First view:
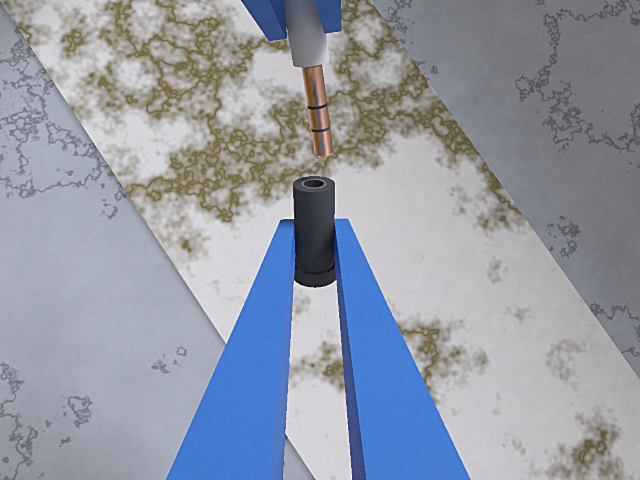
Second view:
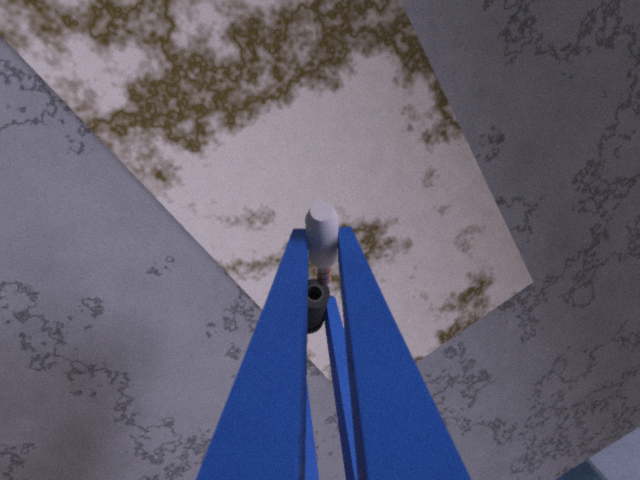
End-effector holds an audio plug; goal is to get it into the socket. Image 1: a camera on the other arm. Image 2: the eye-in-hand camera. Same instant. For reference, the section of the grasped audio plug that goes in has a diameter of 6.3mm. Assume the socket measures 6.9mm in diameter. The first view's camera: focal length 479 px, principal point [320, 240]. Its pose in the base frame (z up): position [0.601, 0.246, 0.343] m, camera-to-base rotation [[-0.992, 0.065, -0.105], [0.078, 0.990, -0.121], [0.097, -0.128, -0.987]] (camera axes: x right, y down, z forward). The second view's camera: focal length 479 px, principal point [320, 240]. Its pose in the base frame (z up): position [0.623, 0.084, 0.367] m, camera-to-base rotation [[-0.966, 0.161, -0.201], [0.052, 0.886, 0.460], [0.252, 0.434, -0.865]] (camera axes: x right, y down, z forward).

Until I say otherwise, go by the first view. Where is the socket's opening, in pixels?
[313, 183]

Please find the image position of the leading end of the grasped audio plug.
[324, 154]

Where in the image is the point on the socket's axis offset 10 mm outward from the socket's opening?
[313, 155]

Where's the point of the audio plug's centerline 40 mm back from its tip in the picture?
[305, 26]

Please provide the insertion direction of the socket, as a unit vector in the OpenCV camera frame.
[0.01, 0.87, 0.49]

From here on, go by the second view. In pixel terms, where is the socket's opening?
[314, 293]

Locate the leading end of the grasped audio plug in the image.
[324, 279]

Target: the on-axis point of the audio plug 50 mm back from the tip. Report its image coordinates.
[322, 235]

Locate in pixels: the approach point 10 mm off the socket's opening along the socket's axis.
[316, 284]

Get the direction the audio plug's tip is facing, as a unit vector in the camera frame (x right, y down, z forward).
[0.02, 0.39, 0.92]

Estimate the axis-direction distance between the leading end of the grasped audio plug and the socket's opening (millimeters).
9 mm

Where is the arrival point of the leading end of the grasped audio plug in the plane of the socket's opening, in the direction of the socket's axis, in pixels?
[321, 287]

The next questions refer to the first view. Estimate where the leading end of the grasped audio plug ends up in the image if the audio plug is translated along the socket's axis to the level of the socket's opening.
[324, 180]

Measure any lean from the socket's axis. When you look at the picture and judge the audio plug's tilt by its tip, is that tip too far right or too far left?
The tip is too far right.

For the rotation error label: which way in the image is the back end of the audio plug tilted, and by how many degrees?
Left, 7.8°

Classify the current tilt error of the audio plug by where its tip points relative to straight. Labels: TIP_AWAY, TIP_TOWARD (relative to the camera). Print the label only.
TIP_AWAY

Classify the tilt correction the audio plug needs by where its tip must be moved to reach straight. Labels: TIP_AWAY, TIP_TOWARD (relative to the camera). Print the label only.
TIP_TOWARD

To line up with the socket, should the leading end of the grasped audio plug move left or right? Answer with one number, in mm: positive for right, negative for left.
-4

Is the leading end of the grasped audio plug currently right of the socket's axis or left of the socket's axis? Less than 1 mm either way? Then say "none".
Right

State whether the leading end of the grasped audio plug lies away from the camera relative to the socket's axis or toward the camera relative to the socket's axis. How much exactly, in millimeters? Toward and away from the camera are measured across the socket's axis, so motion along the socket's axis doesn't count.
Away, 3 mm

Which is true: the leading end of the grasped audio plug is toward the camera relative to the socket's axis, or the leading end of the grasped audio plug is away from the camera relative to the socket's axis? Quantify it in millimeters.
Away, 3 mm

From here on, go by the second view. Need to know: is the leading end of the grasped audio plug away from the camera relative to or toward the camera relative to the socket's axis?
Away

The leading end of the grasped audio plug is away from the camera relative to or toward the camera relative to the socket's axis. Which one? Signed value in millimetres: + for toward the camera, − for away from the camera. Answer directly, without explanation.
-4

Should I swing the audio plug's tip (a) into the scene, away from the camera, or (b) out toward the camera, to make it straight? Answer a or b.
b

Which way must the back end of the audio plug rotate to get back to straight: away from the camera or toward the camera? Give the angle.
Away from the camera, 6.4°
